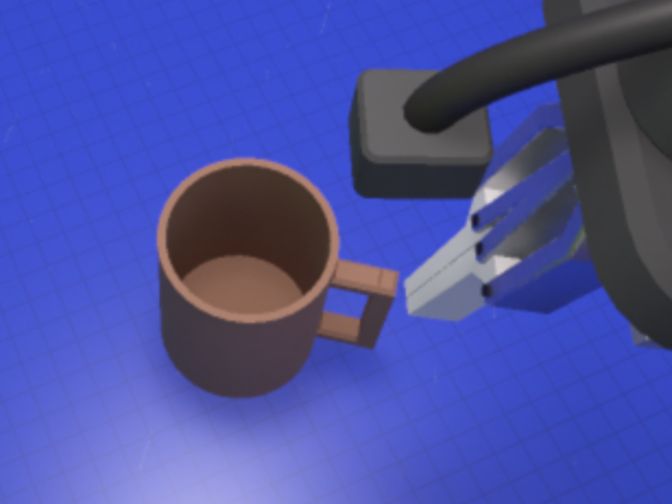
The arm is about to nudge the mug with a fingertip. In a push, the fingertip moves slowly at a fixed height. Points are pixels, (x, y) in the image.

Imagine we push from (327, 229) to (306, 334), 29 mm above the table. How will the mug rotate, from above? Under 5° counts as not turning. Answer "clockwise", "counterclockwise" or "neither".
clockwise
